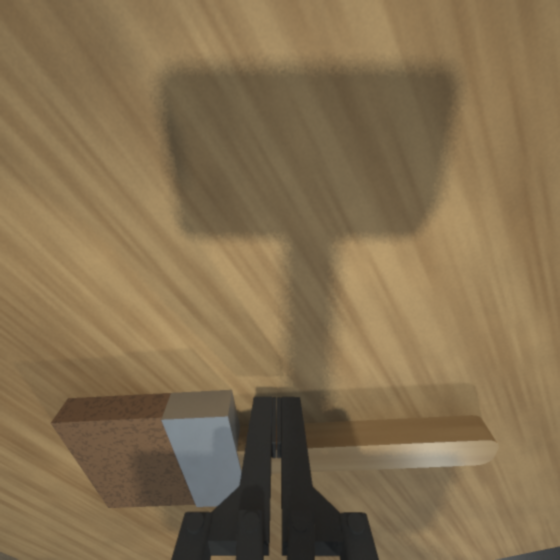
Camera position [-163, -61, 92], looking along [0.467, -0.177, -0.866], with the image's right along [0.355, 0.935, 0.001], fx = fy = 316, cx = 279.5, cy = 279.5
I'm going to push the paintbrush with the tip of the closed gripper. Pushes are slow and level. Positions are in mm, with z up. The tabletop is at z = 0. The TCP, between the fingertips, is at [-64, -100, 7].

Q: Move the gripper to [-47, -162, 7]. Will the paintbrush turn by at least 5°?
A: Yes.
